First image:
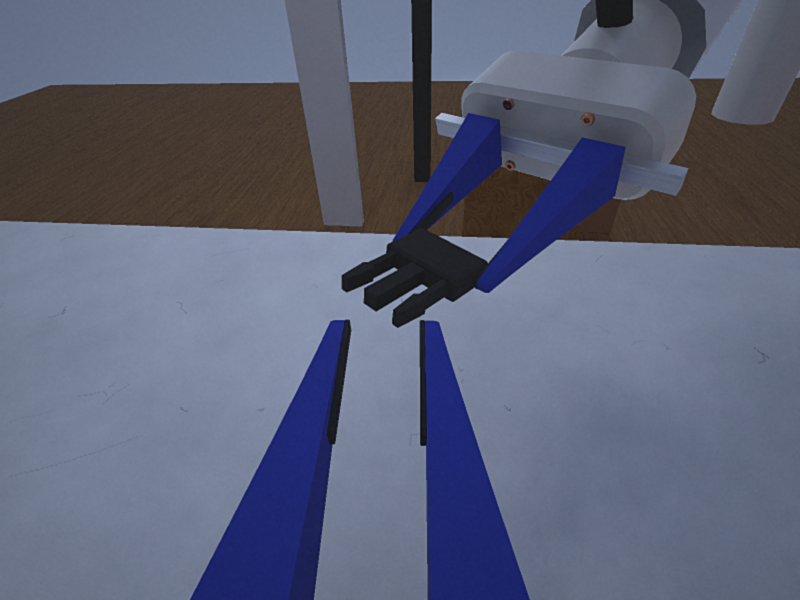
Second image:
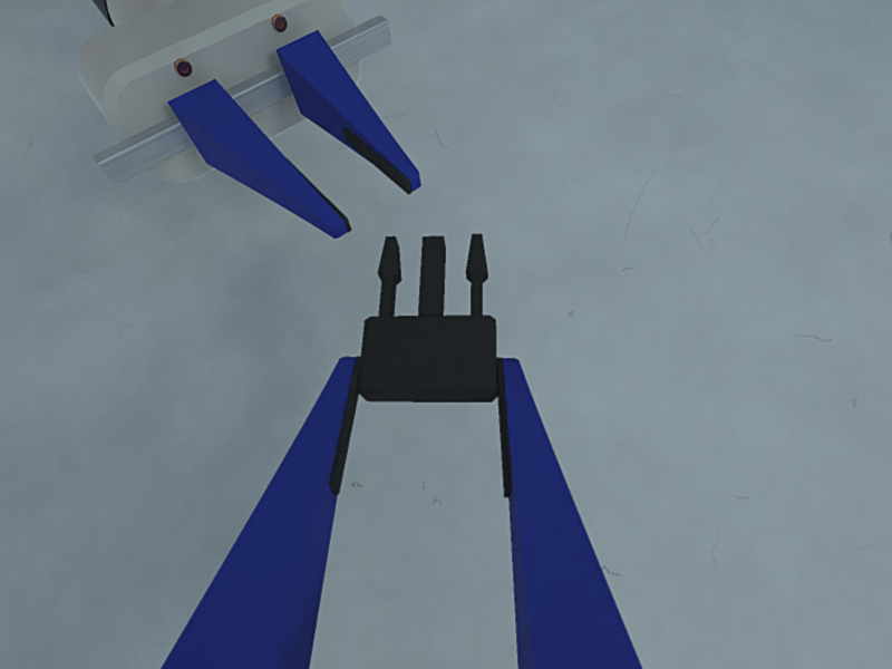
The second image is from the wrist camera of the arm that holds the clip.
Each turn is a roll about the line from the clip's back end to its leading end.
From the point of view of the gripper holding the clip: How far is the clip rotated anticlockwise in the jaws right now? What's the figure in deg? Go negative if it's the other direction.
4

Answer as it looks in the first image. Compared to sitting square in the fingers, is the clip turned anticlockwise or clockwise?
clockwise

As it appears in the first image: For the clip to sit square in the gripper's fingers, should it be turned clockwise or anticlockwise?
anticlockwise

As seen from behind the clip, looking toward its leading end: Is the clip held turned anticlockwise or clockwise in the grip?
anticlockwise
